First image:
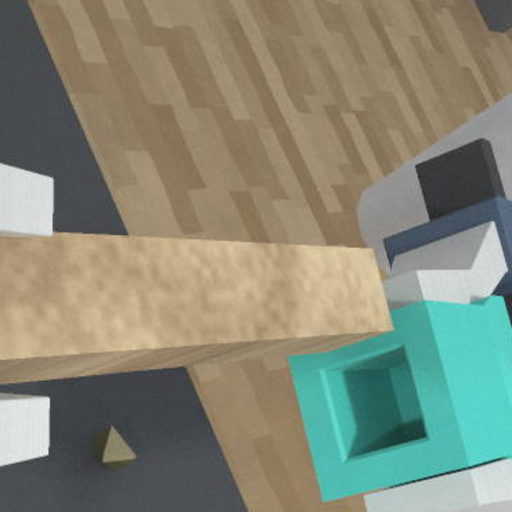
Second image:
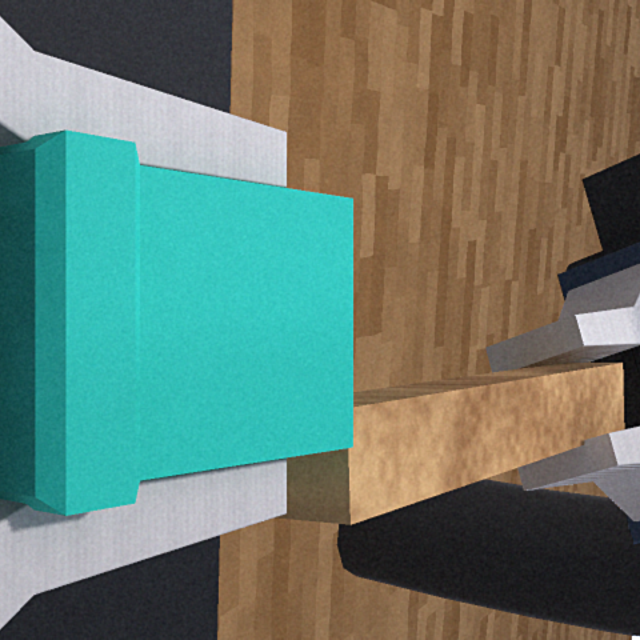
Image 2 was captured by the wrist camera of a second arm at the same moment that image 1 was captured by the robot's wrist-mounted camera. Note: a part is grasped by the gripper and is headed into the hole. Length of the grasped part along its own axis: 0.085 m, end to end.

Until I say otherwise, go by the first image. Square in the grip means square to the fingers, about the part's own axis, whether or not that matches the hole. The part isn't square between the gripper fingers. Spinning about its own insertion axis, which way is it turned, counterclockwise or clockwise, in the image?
counterclockwise
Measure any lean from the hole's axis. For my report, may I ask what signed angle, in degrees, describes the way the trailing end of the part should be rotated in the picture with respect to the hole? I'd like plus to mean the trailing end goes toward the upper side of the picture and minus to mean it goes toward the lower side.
+3°
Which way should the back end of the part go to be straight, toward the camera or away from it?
Toward the camera, by 6°.
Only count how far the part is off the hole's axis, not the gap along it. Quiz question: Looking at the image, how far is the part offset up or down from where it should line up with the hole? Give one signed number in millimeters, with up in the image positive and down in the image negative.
+16 mm
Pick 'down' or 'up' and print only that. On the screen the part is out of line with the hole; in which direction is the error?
up
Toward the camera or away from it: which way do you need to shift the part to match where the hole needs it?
Toward
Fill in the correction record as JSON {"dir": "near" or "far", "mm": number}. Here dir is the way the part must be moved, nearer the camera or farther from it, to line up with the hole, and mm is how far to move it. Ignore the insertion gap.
{"dir": "near", "mm": 2}
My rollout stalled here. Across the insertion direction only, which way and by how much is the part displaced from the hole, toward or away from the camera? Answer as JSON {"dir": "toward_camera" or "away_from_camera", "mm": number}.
{"dir": "away_from_camera", "mm": 2}
